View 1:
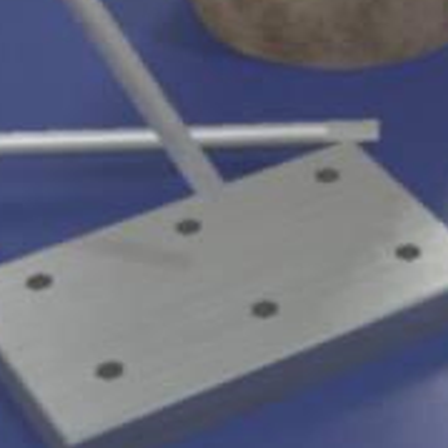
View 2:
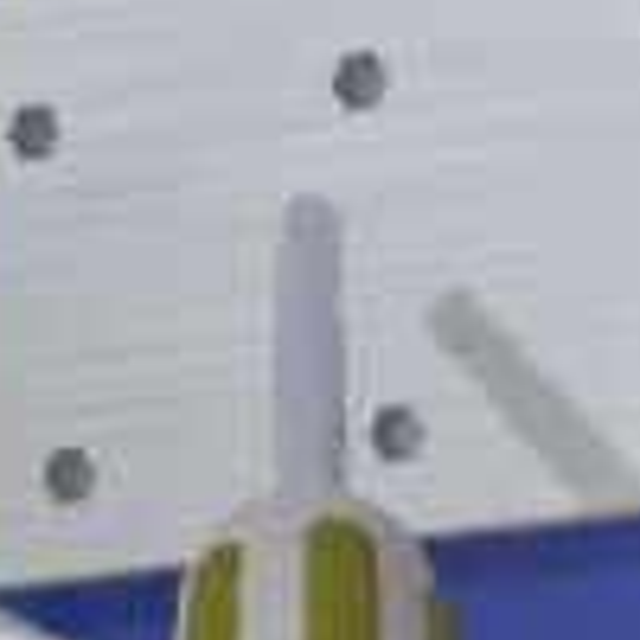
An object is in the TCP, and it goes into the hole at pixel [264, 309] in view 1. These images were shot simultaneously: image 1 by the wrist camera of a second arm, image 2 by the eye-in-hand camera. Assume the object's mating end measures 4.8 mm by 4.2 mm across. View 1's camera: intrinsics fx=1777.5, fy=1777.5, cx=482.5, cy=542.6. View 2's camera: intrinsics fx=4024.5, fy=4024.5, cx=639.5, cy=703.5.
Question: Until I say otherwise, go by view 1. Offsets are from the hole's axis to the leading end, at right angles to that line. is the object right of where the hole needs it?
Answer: no

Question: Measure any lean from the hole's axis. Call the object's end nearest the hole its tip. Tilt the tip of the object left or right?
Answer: Left

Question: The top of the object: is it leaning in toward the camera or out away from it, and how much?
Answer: Out away from the camera, 14 degrees

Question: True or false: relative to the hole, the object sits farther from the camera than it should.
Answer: True

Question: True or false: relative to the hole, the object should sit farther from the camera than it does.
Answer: False

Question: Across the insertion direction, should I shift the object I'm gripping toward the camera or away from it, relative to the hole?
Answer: I should shift it toward the camera.
